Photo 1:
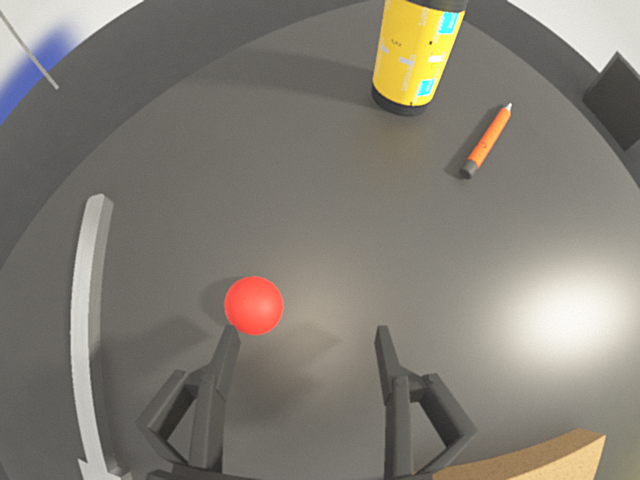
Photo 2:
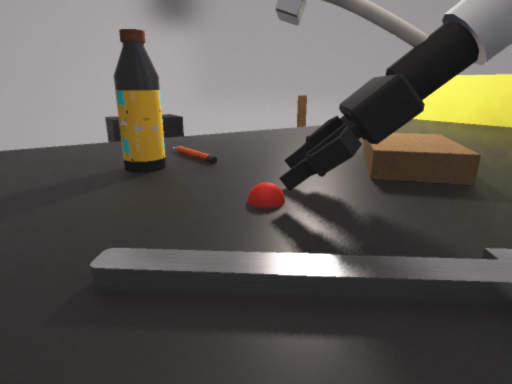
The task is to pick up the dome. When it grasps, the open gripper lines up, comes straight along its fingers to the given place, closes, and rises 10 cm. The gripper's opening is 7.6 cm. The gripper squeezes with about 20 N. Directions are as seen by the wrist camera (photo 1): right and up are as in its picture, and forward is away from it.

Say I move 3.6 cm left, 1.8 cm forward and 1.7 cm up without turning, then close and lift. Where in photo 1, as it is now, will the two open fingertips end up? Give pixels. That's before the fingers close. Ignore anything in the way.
(192, 294) and (309, 298)

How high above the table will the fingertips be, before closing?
0.9 cm

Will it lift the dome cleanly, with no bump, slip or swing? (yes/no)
yes

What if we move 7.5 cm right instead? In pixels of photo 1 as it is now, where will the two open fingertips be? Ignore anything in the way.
(372, 335) and (489, 323)

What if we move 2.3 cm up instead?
(235, 293) and (377, 293)
